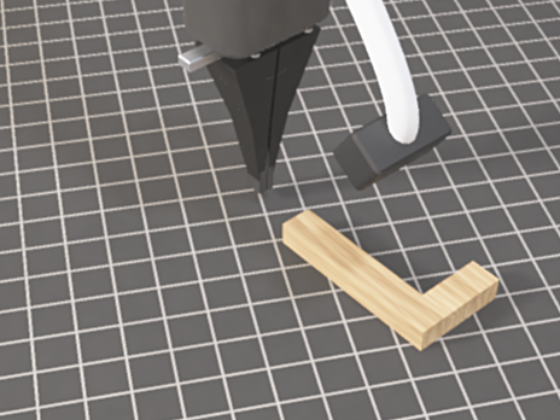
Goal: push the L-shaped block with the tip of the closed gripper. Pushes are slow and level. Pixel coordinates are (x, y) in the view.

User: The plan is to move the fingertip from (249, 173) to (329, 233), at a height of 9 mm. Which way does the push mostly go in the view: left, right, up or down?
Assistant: right

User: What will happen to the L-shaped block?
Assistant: It slides along with almost no turn.
